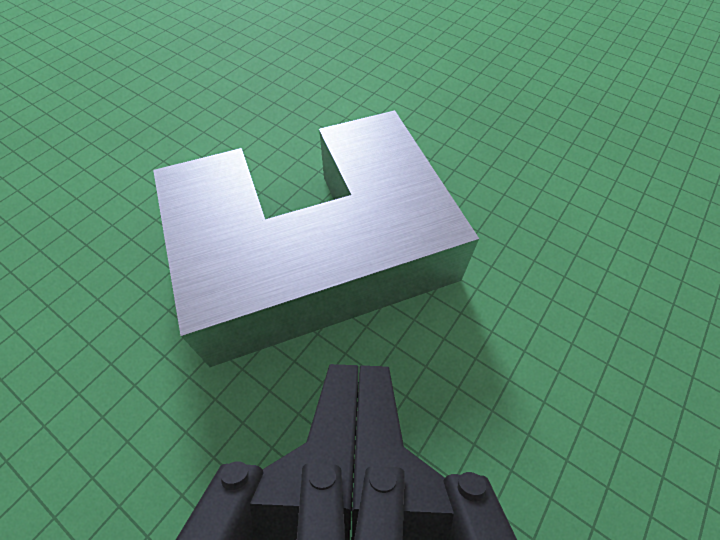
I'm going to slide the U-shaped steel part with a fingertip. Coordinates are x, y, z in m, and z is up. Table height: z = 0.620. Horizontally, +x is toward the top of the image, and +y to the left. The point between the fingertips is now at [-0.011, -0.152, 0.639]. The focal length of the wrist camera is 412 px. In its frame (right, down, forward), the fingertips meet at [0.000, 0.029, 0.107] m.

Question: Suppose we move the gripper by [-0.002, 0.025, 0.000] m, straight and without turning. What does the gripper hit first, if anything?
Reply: Nothing

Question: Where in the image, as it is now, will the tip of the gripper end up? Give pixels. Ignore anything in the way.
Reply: [259, 390]
